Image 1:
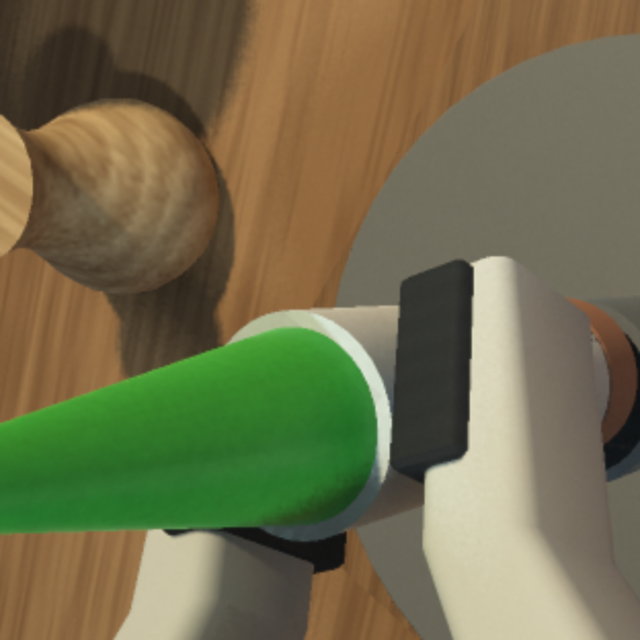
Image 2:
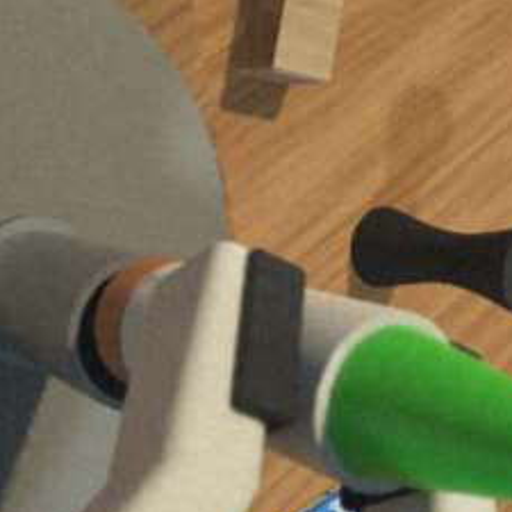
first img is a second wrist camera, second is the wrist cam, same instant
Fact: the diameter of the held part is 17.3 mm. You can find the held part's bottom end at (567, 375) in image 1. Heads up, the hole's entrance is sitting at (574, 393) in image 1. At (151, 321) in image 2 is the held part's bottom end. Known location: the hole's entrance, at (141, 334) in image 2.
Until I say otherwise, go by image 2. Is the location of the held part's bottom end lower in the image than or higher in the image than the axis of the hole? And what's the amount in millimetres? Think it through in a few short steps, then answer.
Leading end at (151, 321), hole at (141, 334)
Gap along the axis ≈ 1.0 mm
Pushed straight in, it lands at (148, 320)
Its miss has a component of 15.7 px up in the image
Scale that way ≈ 7.65 px/mm
Offset = 15.7 / 7.65 = 2.1 mm
Answer: 2.1 mm higher
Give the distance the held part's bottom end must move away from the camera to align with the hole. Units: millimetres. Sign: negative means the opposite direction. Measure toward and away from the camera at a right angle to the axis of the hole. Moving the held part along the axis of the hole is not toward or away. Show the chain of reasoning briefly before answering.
Image 2: leading end at (151, 321), hole at (141, 334)
Image 1: leading end at (567, 375), hole at (574, 393)
Let g be the gap along the axis, d the offset away from image 2's camera, and s the offset downward in image 2
s ≈ -2.0 mm
In image 2 it looks 0.7 mm out along the axis: 0.47 g + 0.88 d + 0.01 s = 0.7
In image 1 it looks 0.3 mm out along the axis: 0.42 g - 0.9 d - 0.08 s = 0.3
Solving: g = 1.0 mm, d = 0.3 mm
Answer: -0.3
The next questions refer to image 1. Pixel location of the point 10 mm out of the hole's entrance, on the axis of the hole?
(534, 402)
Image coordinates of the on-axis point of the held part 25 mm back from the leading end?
(453, 396)
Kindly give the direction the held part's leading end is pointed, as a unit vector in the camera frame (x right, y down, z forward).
[0.43, -0.05, 0.90]
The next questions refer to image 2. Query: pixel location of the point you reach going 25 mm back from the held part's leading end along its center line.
(253, 357)
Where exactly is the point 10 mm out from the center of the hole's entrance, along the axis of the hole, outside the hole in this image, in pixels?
(176, 348)
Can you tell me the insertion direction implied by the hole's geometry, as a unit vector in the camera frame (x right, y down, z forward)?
[-0.70, -0.16, 0.70]
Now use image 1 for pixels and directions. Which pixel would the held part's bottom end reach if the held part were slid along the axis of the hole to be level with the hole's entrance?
(571, 375)
